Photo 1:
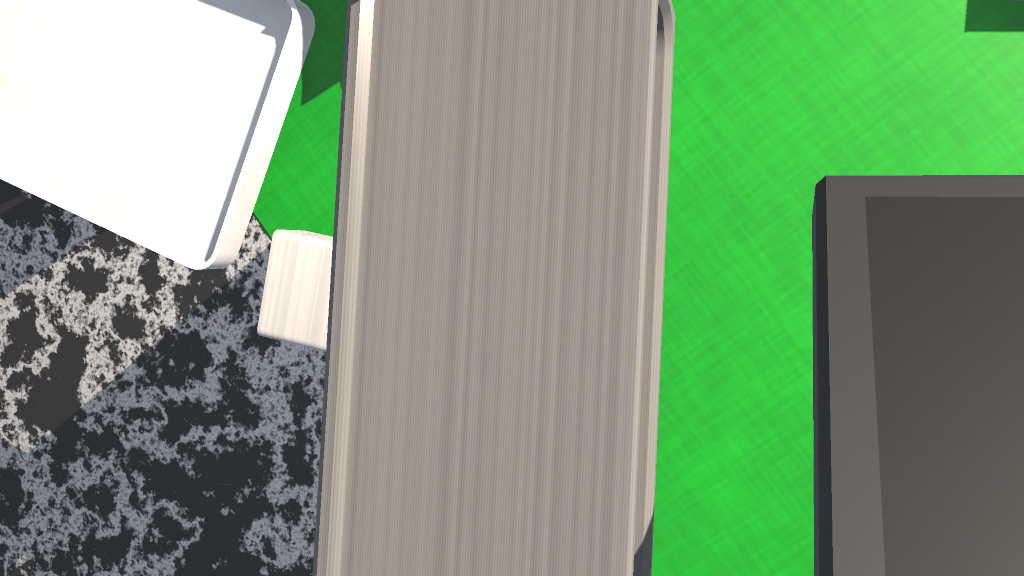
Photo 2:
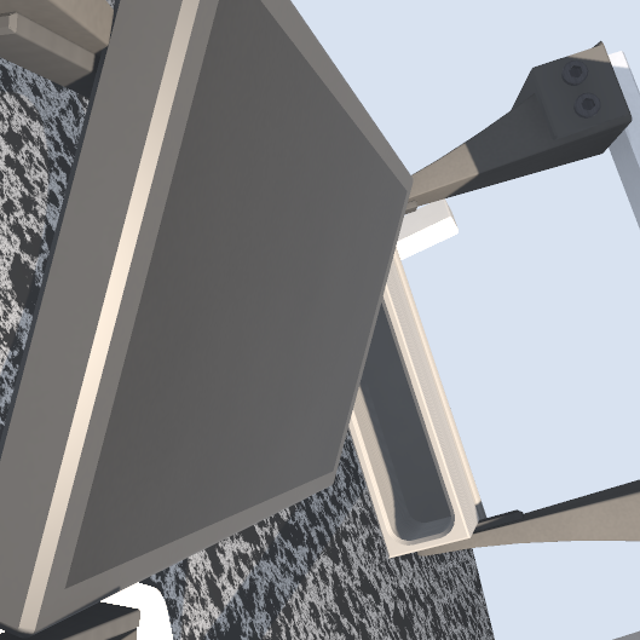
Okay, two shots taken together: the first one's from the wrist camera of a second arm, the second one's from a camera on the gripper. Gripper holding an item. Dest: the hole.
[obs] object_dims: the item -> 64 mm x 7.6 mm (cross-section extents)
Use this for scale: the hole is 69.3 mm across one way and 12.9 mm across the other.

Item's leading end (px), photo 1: (815, 444)
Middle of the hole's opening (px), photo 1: (653, 331)
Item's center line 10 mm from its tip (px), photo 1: (930, 453)
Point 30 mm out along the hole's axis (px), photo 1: (974, 348)
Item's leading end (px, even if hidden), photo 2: (355, 327)
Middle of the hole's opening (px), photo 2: (374, 378)
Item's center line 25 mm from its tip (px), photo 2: (330, 321)
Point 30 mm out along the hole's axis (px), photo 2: (347, 378)
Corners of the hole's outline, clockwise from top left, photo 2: (298, 237), (353, 217), (455, 529), (395, 545)
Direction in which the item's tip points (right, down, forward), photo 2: [0.34, 0.08, 0.94]
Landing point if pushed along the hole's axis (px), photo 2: (369, 331)
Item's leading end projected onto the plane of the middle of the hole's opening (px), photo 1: (646, 429)
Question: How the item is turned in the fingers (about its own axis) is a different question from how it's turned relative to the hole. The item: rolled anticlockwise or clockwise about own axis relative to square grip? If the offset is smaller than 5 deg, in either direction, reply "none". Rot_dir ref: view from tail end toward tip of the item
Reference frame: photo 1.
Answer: Clockwise
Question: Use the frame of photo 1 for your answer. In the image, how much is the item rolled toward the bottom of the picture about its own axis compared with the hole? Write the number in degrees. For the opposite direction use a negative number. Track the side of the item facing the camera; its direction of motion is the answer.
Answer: -33
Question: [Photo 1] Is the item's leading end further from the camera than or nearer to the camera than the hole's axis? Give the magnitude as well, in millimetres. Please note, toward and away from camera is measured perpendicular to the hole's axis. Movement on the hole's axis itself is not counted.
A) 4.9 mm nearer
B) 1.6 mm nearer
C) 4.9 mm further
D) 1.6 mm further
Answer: B
